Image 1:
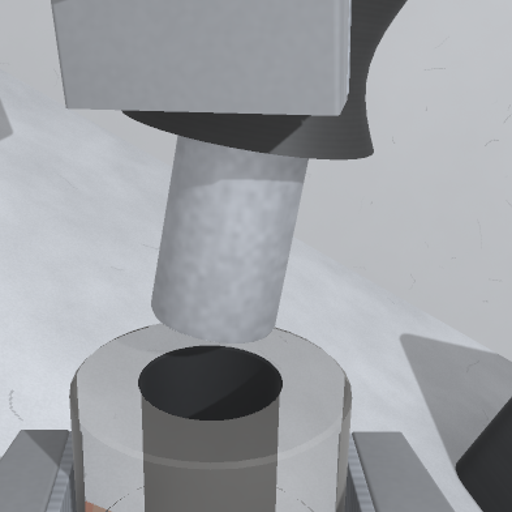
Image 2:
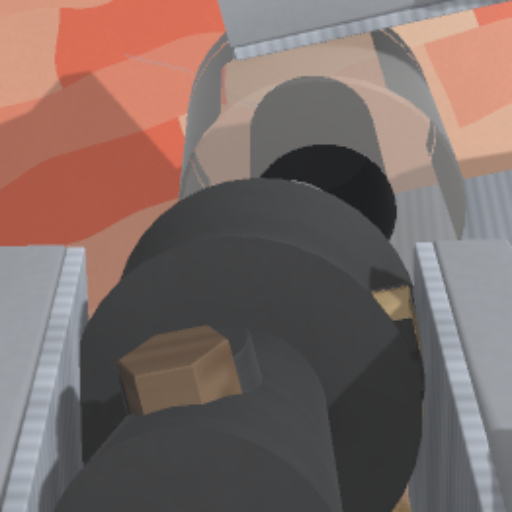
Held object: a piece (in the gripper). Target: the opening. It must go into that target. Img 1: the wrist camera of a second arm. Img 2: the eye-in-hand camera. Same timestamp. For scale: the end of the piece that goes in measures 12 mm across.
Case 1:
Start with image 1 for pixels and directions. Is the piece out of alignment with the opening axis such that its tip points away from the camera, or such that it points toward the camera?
toward

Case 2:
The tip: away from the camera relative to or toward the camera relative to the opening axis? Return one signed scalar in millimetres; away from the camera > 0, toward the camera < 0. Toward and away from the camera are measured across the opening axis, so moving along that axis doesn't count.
+3.2

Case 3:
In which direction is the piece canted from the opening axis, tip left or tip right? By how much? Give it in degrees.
9 deg left

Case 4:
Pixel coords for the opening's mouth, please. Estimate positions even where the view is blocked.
(210, 380)

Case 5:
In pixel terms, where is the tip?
(212, 317)

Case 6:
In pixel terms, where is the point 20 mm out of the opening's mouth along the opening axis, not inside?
(210, 177)

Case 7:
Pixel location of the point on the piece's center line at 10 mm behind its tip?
(230, 218)

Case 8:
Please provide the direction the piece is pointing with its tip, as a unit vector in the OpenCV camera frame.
[-0.16, 0.95, 0.27]

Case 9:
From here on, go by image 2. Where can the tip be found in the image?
(289, 245)

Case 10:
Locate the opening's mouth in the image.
(322, 213)

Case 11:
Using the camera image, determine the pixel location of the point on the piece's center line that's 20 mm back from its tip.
(263, 336)

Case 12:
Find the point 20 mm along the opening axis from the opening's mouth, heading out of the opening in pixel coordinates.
(337, 329)

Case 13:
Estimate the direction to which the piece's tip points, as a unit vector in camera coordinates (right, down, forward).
[0.12, -0.10, 0.99]

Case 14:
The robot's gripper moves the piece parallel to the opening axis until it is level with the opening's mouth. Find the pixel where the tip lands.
(287, 220)

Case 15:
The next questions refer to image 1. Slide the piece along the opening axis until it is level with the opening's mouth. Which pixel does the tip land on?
(212, 362)

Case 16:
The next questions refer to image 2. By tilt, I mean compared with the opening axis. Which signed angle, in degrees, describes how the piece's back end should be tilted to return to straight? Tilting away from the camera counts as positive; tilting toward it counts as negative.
+9°

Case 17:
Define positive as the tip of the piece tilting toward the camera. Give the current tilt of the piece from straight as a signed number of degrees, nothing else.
-9

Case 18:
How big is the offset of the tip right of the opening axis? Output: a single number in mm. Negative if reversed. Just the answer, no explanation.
-3.2
